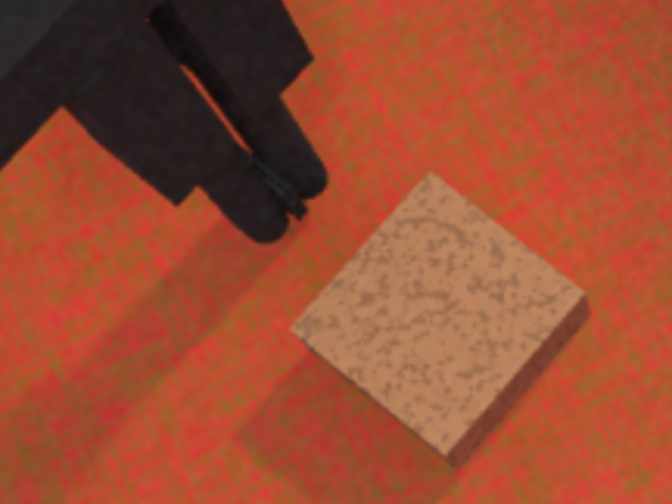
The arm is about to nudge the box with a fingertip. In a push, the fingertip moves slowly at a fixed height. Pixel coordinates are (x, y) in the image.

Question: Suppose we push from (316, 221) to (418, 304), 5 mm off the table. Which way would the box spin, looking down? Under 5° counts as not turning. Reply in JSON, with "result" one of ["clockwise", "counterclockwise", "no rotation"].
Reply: {"result": "no rotation"}
